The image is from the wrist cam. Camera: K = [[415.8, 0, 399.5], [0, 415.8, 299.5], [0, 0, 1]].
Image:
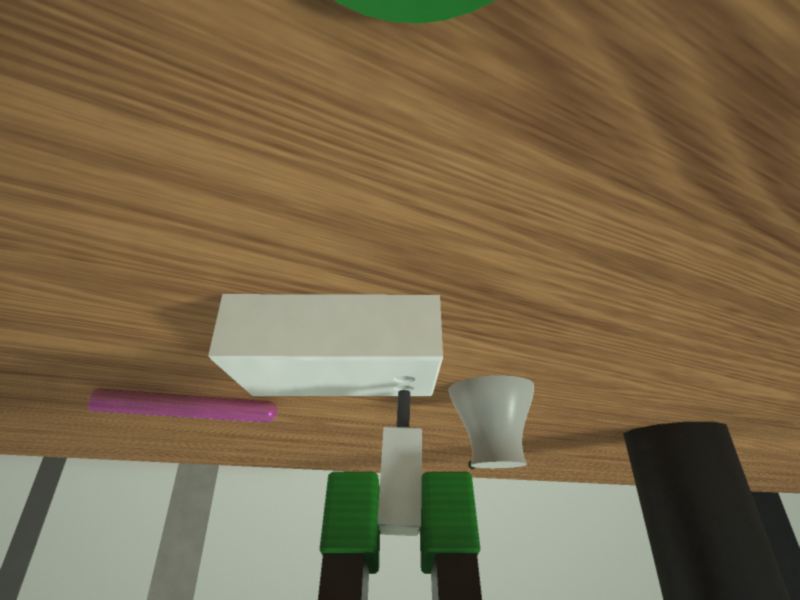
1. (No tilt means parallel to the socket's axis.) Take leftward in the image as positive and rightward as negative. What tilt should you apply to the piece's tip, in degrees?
2°
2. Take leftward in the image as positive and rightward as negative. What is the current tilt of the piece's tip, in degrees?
-2°
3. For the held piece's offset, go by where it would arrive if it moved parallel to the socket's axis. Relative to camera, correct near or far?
Near
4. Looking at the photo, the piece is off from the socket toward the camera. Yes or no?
No
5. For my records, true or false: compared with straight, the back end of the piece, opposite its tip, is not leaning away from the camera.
True
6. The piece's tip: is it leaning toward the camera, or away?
away
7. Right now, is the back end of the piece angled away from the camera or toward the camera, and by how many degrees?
Toward the camera, 7 degrees
